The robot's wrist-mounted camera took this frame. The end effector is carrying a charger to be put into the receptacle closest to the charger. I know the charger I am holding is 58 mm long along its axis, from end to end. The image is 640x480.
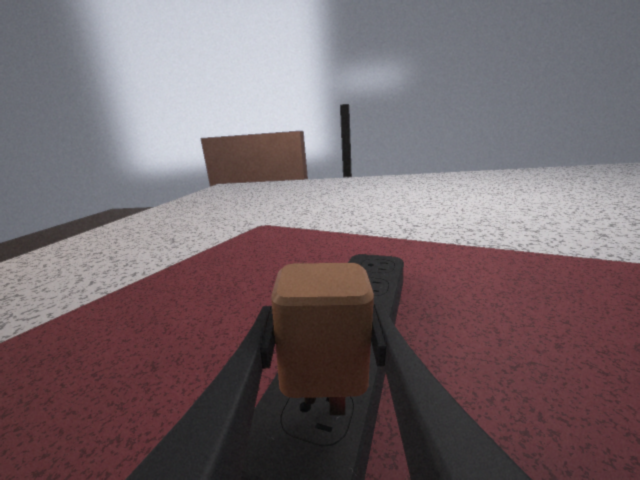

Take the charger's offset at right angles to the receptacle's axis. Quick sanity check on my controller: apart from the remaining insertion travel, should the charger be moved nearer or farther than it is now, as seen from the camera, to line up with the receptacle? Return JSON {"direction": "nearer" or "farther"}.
{"direction": "farther"}

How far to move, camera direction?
1 mm away from the camera.

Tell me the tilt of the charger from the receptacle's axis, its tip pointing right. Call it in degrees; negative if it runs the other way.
-3

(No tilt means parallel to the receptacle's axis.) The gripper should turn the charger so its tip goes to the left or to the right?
So the tip goes to the right.

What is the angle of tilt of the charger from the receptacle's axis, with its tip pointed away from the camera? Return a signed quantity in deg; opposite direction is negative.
2

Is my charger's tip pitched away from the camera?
Yes.

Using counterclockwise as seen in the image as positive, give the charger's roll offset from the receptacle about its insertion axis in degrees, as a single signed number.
21

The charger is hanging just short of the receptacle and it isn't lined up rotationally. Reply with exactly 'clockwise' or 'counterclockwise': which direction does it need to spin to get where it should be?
clockwise
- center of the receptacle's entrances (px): (317, 410)
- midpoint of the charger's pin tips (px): (324, 400)
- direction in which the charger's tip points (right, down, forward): [0.01, 0.93, 0.36]
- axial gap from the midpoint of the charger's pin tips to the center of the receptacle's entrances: 7 mm
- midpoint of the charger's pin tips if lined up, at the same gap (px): (316, 398)
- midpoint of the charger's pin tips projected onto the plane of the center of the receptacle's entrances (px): (325, 412)
